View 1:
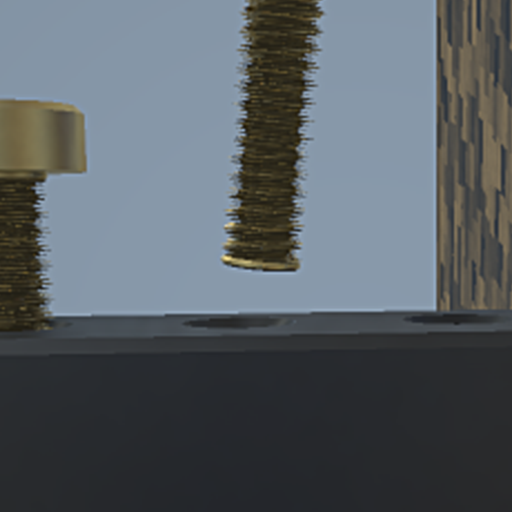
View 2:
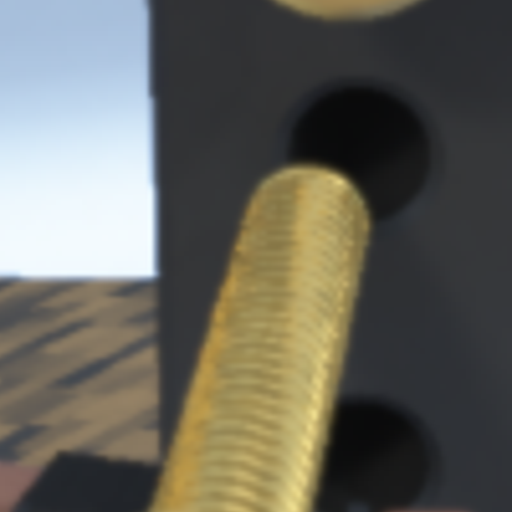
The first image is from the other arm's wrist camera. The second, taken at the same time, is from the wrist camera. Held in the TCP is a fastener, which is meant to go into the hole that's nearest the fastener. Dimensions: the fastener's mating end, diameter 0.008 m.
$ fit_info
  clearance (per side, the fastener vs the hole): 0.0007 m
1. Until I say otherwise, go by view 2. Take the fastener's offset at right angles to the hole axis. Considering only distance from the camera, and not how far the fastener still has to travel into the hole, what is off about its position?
It is too far from the camera

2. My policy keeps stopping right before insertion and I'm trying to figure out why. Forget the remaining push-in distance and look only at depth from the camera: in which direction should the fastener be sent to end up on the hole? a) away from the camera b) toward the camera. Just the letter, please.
b

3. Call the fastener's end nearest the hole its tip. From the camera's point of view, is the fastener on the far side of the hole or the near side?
The far side

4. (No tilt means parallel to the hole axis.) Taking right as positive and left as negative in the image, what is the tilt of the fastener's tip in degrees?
3°

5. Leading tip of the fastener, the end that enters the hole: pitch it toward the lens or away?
Away

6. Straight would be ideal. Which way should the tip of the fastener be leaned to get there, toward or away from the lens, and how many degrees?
Away from the lens, 7°

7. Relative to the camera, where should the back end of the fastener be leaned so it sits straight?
Toward the camera

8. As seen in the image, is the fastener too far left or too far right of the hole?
Too far left

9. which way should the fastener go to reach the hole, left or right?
right

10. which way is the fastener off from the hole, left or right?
left
